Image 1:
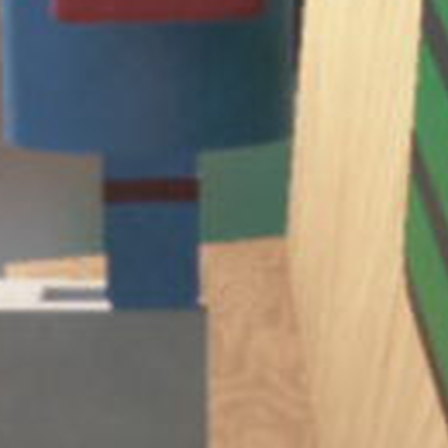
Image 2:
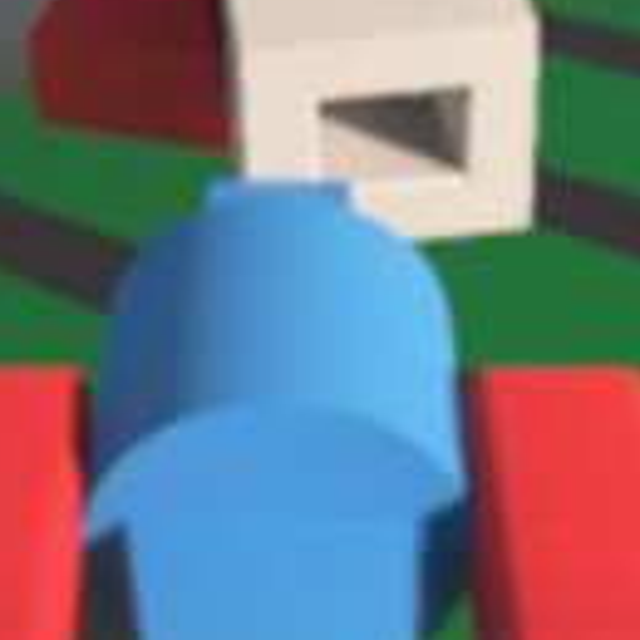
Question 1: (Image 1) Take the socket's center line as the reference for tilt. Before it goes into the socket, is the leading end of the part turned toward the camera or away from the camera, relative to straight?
away

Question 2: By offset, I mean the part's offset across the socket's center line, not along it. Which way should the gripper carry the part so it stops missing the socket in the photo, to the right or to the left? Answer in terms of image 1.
It should carry it to the left.

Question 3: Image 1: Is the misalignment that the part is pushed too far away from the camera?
No

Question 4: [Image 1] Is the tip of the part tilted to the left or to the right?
The tip is tilted to the right.

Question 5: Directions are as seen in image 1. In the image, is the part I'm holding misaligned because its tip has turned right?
Yes
